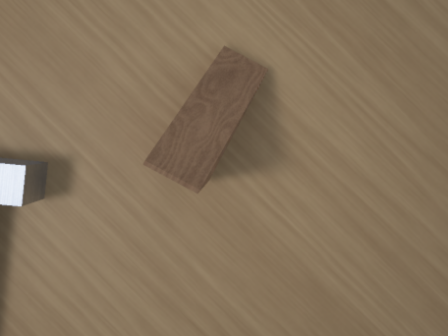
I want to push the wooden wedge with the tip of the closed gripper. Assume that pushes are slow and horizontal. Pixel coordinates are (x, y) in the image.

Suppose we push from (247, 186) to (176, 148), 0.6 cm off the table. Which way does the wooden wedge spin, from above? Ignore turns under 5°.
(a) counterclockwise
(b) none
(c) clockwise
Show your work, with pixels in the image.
In the image, it goes mostly left.
The center of mass is at (204, 129).
The push's line passes below the center of mass.
Pushing left, below the center of mass, turns it clockwise.
Answer: c
